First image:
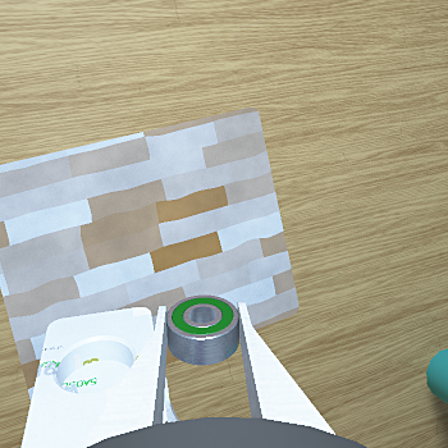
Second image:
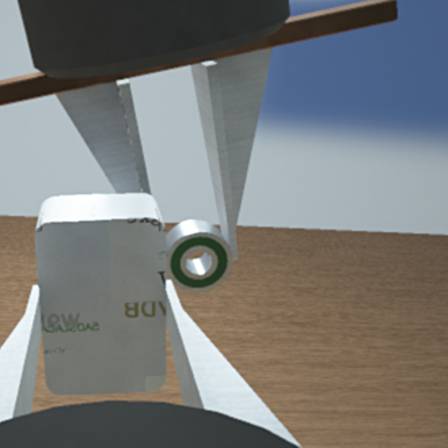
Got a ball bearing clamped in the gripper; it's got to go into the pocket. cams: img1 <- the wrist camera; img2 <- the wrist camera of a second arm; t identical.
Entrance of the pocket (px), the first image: (95, 362)
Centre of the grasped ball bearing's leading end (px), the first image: (203, 339)
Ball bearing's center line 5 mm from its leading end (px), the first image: (202, 324)
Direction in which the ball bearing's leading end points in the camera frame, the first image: [0.03, 0.97, 0.22]
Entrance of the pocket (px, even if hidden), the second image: (98, 284)
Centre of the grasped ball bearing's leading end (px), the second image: (199, 262)
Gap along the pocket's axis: 4.1 mm
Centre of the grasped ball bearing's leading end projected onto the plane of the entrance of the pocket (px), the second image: (202, 269)
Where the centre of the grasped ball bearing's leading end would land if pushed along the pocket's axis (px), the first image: (204, 351)
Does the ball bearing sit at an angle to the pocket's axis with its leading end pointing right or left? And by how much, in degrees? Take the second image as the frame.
0°
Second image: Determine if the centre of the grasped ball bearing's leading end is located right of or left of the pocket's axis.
Right
